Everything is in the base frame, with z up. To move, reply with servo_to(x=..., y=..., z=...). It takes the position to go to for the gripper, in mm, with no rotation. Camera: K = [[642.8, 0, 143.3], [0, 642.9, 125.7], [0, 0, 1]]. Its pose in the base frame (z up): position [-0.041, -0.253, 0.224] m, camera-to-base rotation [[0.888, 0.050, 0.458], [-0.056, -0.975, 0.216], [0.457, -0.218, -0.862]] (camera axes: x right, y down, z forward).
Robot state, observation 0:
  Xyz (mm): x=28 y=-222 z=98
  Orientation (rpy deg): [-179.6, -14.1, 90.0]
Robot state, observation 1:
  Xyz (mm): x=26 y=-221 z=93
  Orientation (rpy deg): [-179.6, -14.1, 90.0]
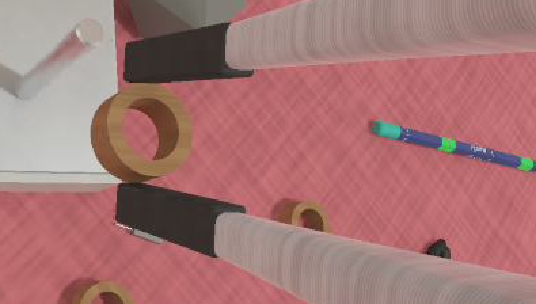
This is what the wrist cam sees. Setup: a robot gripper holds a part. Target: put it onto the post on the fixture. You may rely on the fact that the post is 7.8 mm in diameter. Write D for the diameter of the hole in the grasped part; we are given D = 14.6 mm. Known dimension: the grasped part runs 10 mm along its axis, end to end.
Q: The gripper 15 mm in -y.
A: servo_to(x=26, y=-236, z=93)
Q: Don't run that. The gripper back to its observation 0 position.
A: servo_to(x=28, y=-222, z=98)
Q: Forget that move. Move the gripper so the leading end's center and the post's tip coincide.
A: servo_to(x=21, y=-191, z=83)
